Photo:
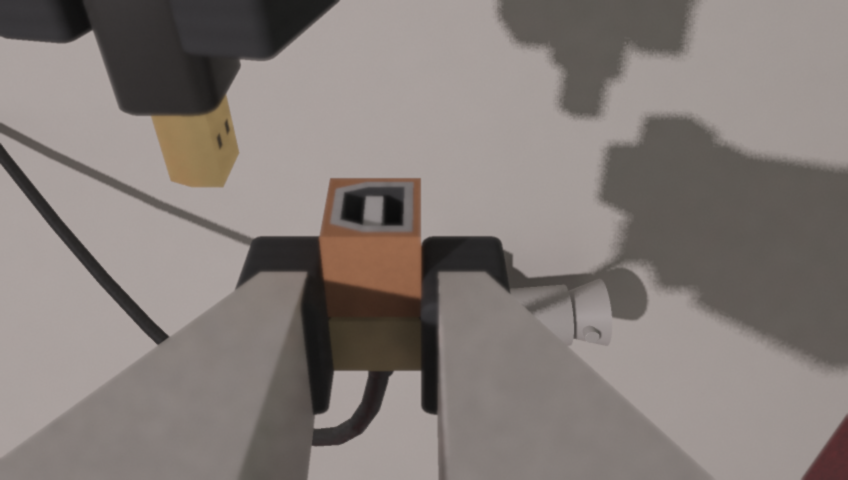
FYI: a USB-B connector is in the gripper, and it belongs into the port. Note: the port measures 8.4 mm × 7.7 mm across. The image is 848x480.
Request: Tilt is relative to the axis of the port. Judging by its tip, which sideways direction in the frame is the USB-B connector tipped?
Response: Right

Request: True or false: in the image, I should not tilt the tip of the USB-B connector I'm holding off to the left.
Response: False

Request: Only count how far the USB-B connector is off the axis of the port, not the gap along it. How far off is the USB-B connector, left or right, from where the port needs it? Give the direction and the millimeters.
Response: 20 mm left

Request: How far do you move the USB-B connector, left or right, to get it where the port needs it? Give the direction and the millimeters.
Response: 20 mm right

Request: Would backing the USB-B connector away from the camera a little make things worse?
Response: Yes
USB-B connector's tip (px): [205, 170]
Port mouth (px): [373, 205]
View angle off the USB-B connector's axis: 57.8°
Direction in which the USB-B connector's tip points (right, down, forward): [0.03, 0.77, 0.63]

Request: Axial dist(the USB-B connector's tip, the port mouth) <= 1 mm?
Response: Yes
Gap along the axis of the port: 0 mm
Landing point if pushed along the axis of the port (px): [205, 172]
